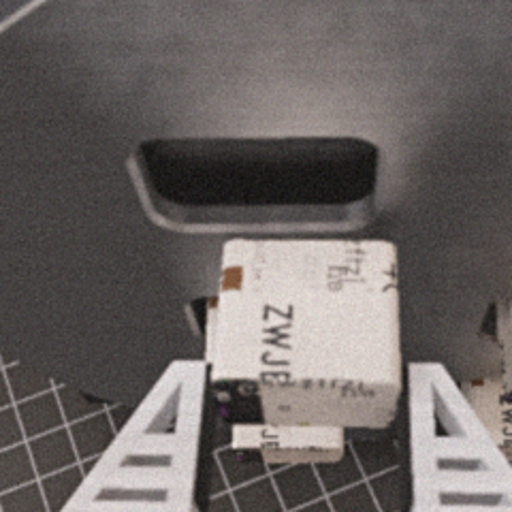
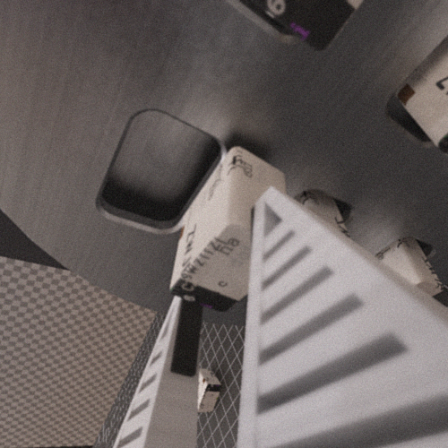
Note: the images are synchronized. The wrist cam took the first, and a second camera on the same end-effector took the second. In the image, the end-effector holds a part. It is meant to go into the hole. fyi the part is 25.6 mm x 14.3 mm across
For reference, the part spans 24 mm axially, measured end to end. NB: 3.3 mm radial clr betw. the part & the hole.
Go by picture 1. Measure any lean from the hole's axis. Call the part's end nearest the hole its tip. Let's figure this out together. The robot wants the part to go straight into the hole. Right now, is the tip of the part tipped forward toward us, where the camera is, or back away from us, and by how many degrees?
Back away from us, 9 degrees.
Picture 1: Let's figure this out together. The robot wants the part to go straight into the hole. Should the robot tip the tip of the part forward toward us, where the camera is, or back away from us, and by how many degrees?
Forward toward us, 9 degrees.
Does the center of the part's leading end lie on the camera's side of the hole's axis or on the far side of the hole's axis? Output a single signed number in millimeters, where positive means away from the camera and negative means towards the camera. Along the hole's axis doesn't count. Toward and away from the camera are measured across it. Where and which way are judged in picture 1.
16
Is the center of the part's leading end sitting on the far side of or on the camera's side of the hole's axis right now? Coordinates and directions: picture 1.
far side
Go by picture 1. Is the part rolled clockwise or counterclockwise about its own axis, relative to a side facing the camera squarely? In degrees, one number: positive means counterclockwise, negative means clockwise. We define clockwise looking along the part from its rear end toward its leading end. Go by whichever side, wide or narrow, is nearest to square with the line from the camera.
2
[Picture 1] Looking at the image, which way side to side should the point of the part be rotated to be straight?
Left
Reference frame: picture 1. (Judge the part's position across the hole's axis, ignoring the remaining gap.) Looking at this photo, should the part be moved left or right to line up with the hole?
It should be moved left.
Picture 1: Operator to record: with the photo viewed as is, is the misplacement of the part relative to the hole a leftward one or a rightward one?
Rightward
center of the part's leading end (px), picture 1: (310, 269)
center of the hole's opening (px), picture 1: (260, 189)
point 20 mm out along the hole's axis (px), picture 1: (258, 322)
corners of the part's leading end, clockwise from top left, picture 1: (222, 238), (396, 240), (389, 296), (233, 294)
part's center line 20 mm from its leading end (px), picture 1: (307, 381)
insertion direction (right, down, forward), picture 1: [-0.01, -0.95, 0.32]
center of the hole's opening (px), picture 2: (158, 182)
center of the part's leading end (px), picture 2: (231, 197)
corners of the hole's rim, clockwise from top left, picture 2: (140, 104), (231, 149), (171, 235), (94, 212)
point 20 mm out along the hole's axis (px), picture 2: (157, 247)
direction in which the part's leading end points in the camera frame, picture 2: [0.01, -0.75, 0.66]
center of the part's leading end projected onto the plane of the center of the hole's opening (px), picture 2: (229, 187)
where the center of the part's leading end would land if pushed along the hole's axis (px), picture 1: (310, 246)
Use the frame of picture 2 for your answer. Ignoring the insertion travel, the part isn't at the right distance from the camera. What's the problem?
It's too far from the camera.
